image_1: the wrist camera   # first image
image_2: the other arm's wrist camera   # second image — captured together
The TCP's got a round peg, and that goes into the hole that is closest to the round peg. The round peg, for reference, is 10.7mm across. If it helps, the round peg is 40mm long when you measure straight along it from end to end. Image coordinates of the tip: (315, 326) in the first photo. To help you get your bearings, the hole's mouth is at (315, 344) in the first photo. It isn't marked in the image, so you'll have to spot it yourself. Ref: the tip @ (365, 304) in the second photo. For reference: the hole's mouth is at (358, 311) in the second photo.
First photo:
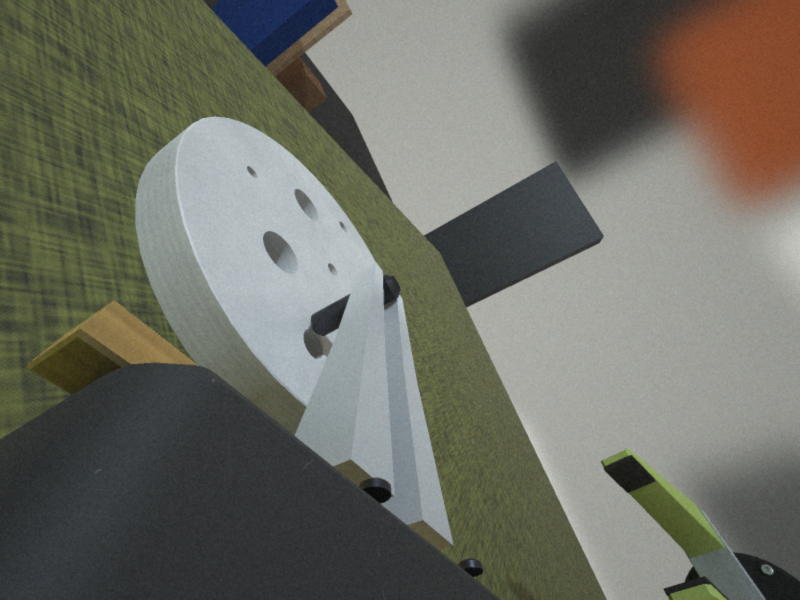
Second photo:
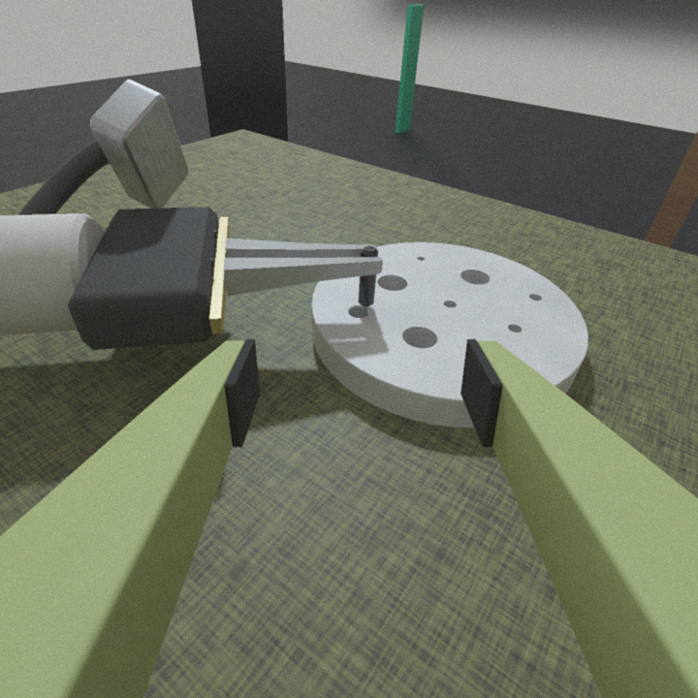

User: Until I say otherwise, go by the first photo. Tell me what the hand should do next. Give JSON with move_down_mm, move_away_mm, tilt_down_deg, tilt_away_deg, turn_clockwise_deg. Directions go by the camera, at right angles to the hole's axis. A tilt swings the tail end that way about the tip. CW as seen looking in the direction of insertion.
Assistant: {"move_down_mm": 6.5, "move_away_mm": -2.9, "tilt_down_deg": 0, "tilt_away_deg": 0, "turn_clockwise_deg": 0}
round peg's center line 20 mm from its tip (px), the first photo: (354, 305)
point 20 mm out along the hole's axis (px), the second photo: (360, 285)
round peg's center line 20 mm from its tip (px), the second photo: (367, 277)
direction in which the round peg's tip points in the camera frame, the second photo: [-0.04, 0.77, 0.64]
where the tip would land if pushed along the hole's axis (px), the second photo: (365, 307)
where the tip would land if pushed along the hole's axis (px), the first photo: (310, 329)

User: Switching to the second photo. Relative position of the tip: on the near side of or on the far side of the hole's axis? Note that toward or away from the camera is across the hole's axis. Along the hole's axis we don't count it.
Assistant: far side

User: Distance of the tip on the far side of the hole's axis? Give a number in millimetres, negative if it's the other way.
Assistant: 5.6

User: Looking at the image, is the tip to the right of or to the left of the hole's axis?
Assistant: right
